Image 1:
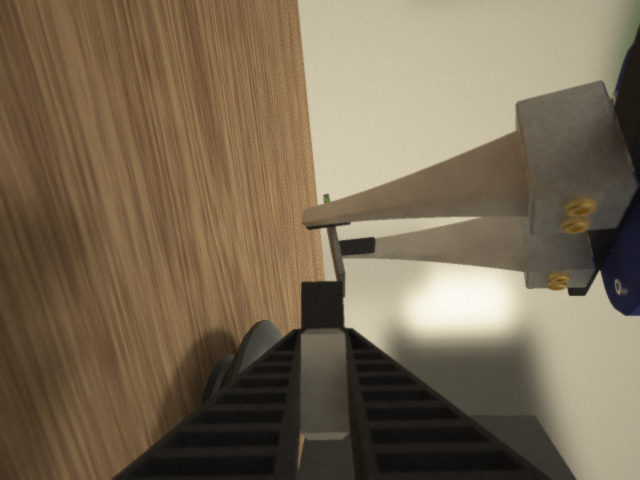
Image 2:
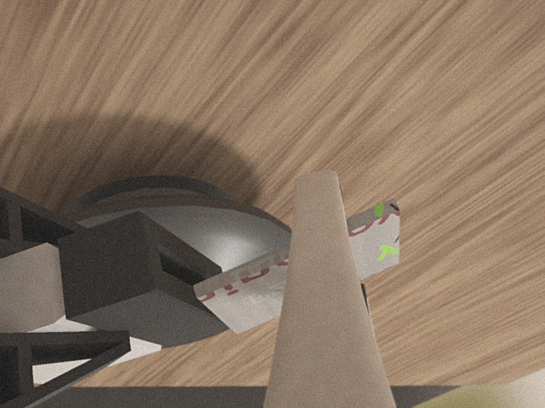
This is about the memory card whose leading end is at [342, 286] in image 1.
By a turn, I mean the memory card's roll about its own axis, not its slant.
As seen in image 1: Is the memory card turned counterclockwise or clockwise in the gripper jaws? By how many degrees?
23° clockwise

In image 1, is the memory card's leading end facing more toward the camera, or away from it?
Toward

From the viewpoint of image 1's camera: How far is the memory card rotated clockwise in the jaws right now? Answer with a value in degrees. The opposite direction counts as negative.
23

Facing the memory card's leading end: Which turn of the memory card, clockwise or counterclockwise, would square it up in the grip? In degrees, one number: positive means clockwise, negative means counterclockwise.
-23
